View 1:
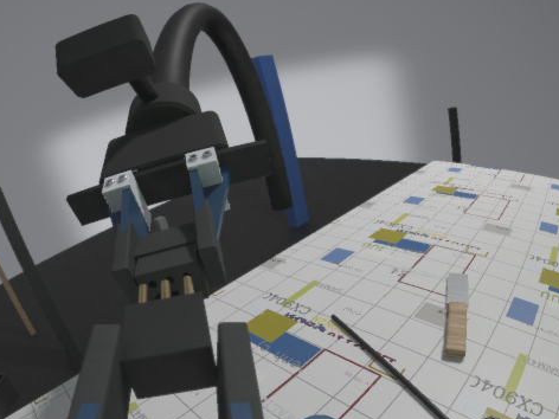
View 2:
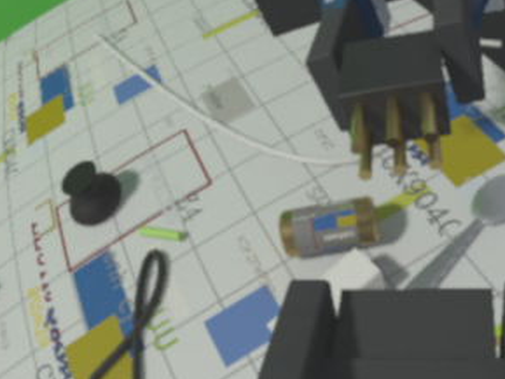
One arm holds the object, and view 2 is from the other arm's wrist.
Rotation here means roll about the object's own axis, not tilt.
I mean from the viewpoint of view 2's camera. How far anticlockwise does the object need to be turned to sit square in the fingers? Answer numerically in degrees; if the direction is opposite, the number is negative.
8
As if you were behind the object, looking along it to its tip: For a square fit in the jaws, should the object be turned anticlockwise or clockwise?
Clockwise
